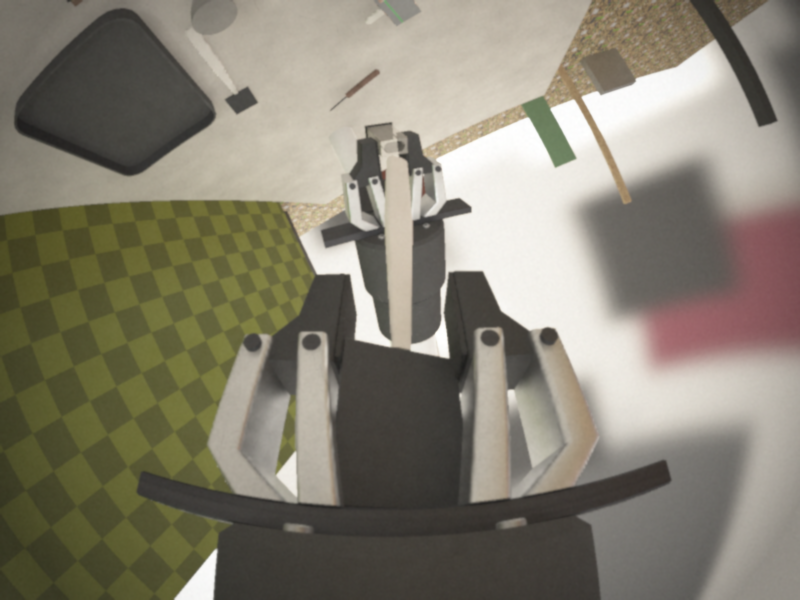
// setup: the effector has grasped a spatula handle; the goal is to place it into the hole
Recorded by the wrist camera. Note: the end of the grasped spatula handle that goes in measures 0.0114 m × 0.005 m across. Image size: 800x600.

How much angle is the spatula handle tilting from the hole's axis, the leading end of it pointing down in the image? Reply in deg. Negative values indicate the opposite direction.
-2
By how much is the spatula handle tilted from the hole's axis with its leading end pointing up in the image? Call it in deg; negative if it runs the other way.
2
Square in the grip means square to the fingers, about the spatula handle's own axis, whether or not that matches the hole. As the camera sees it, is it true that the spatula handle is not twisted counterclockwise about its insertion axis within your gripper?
Yes
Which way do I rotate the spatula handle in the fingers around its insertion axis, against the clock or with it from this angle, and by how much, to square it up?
Against the clock, 22°
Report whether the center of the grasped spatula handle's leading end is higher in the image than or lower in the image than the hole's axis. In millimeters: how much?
Higher, 3.1 mm
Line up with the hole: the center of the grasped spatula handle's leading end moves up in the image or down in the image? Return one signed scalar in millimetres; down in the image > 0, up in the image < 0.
3.1
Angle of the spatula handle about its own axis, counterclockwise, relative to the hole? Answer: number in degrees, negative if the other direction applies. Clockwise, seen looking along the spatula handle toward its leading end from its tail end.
-23
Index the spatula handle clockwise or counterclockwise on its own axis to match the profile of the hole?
Counterclockwise
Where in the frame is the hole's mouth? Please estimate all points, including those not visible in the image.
x=394, y=147
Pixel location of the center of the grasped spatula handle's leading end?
x=397, y=159
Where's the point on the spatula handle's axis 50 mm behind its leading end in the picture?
x=398, y=204
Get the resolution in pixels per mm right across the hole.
1.5
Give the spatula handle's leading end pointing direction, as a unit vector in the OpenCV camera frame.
[-0.02, -0.73, 0.68]
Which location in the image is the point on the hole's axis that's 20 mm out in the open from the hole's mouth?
x=404, y=156
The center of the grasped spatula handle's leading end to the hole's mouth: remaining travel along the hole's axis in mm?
30.4 mm
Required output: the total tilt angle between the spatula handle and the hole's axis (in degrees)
17°
